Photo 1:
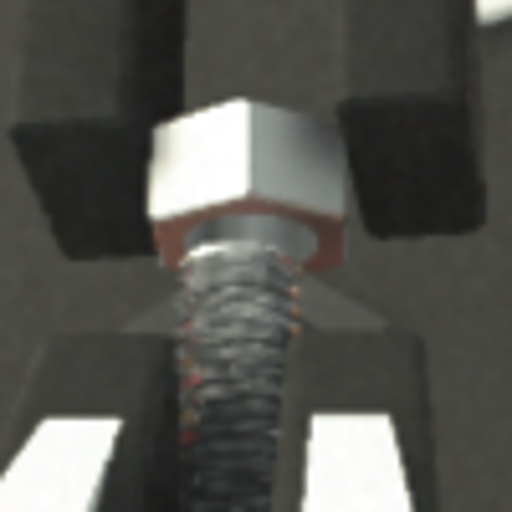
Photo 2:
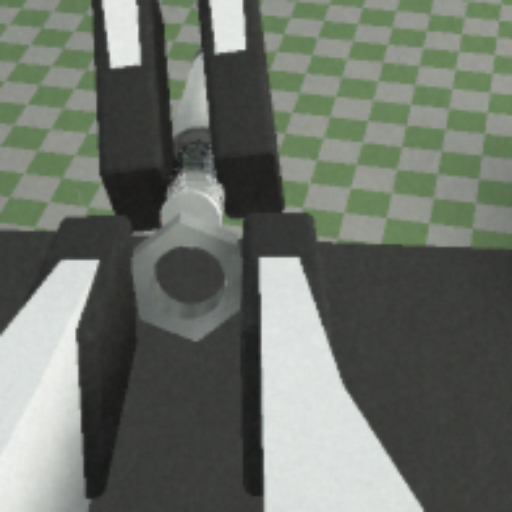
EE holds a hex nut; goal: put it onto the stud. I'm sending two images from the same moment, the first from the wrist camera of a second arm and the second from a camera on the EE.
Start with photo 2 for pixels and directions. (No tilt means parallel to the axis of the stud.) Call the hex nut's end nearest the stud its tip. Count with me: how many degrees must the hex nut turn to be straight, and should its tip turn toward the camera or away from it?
3 degrees, toward the camera.
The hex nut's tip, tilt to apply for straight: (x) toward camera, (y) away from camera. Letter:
x
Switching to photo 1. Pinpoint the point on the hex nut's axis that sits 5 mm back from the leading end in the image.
(251, 176)
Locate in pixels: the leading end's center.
(251, 243)
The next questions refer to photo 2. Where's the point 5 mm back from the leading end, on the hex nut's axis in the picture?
(188, 278)
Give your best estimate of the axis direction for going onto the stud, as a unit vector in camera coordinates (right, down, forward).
[0.02, -0.24, 0.97]
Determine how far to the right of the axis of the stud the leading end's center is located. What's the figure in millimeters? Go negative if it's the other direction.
1.0
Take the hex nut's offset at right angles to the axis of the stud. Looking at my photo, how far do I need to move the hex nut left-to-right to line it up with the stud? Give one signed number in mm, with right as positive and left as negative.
-1.0 mm
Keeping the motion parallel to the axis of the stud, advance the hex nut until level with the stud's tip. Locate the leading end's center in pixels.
(192, 258)
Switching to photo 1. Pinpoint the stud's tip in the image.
(238, 269)
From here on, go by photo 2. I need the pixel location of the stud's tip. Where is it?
(190, 220)
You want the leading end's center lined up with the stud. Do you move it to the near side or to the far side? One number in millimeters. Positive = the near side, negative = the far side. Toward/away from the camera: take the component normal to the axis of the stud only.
4.9
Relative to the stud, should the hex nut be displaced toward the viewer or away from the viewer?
Toward the viewer
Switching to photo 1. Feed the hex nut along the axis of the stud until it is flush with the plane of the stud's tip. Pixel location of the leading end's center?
(250, 304)
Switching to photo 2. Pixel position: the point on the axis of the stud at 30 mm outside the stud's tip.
(177, 293)
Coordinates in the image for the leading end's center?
(190, 268)
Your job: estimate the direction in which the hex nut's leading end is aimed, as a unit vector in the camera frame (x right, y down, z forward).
[0.02, -0.18, 0.98]
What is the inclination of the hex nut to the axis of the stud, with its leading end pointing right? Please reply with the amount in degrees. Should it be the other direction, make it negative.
1
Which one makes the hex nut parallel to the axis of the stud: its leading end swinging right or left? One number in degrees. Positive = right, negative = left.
-1
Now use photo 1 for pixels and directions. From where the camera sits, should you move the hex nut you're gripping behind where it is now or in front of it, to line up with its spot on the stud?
In front
